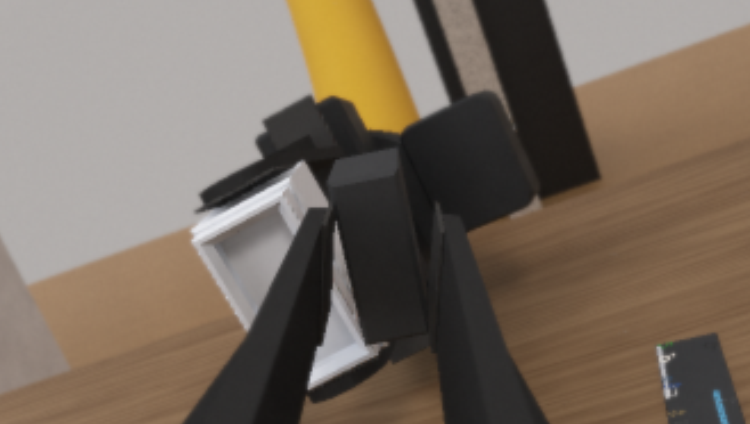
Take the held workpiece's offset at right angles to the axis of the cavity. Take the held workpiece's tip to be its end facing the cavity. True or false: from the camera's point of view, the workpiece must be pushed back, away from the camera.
True
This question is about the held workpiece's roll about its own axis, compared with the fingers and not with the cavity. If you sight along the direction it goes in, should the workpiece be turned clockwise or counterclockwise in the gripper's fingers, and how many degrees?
Clockwise, 15.0 degrees
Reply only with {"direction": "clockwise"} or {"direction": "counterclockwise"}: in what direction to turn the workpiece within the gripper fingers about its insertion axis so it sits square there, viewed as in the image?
{"direction": "clockwise"}
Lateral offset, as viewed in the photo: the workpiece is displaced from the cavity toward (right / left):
Right
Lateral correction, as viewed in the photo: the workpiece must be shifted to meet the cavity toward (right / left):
Left
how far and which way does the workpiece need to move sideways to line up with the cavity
15.2 mm left
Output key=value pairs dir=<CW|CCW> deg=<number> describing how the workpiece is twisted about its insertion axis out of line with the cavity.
dir=CW deg=16.8
